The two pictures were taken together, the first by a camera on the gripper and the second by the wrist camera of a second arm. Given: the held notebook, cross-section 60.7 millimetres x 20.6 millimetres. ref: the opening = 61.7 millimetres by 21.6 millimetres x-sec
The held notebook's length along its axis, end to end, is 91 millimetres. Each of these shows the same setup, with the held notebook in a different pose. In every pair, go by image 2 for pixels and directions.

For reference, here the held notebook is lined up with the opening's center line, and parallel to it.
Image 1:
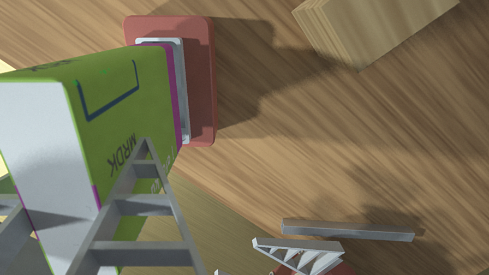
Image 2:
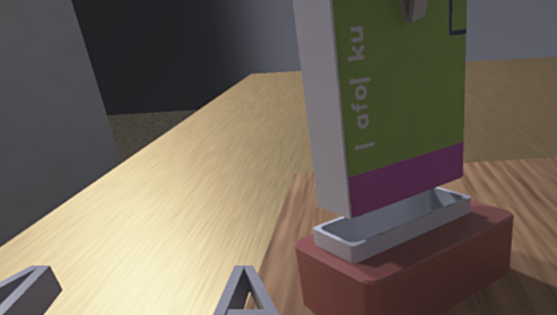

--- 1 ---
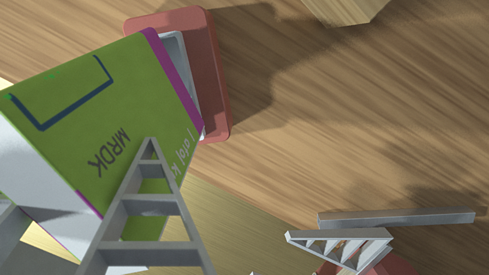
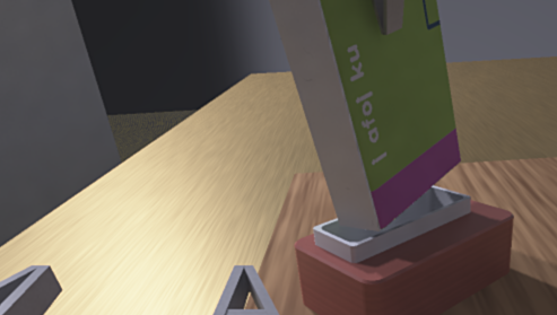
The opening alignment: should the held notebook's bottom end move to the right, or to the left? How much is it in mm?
4 mm left
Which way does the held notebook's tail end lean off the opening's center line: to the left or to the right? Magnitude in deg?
10 deg left
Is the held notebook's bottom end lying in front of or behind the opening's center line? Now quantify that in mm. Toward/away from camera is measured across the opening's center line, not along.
3 mm behind
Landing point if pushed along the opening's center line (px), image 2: [405, 208]
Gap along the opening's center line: 8 mm

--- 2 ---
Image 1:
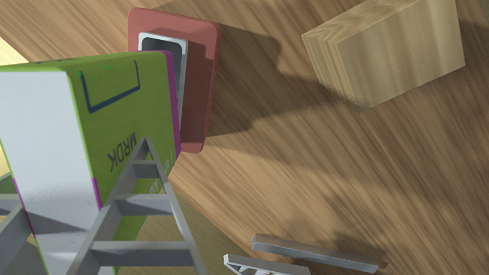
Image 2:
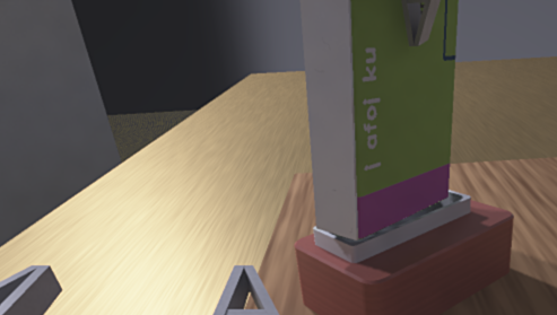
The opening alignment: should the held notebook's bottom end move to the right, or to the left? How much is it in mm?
3 mm right
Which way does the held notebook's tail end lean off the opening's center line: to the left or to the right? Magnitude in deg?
3 deg right
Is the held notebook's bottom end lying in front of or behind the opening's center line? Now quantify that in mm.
4 mm in front
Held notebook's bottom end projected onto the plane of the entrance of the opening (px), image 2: [388, 215]
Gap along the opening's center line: 2 mm

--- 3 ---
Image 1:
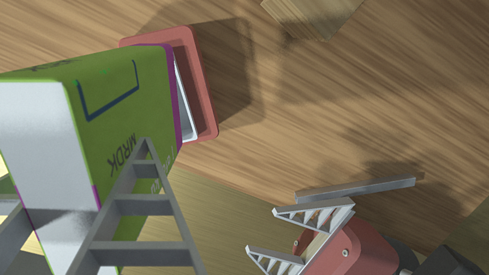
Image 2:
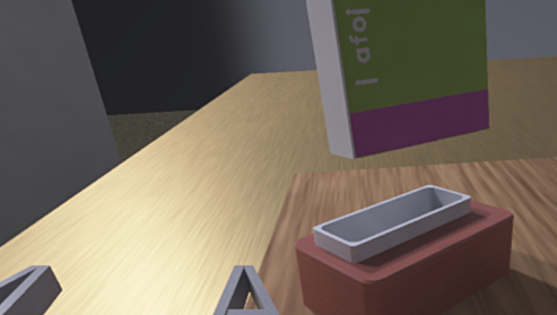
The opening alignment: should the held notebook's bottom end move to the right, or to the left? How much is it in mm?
7 mm left
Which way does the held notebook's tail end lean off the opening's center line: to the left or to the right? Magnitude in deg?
4 deg left
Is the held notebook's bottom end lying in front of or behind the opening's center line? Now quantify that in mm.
3 mm behind
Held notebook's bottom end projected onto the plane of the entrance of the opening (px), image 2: [414, 207]
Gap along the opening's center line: 27 mm

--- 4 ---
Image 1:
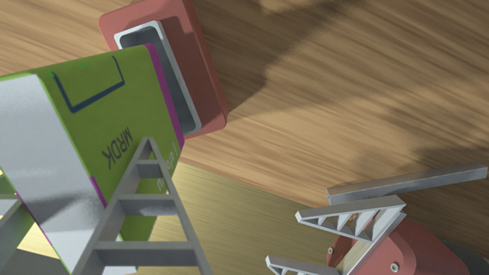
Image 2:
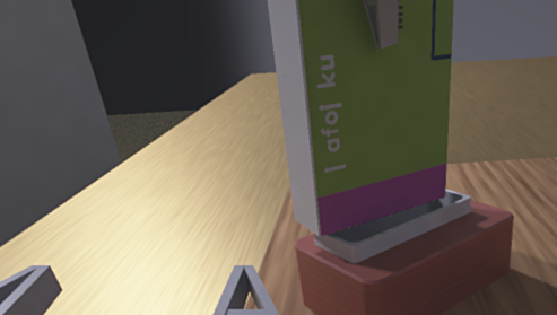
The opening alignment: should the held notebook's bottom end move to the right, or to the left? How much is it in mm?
9 mm right
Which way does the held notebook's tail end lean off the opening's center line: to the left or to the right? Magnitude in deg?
2 deg right
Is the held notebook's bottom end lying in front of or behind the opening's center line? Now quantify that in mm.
0 mm
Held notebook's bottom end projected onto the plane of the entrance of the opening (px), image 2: [374, 212]
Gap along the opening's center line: 2 mm

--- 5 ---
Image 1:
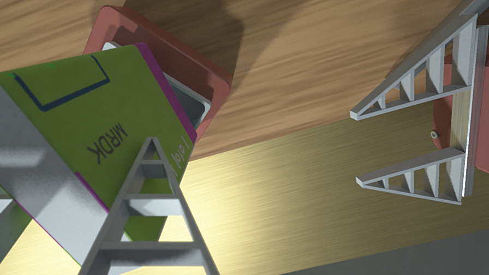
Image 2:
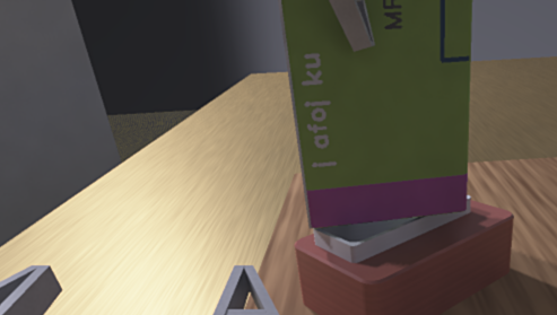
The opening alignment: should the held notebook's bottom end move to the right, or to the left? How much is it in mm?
4 mm right
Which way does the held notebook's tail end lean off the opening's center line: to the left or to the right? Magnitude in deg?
0 deg
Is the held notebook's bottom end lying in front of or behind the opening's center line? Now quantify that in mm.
3 mm in front
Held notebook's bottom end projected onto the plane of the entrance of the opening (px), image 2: [386, 214]
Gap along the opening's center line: 2 mm
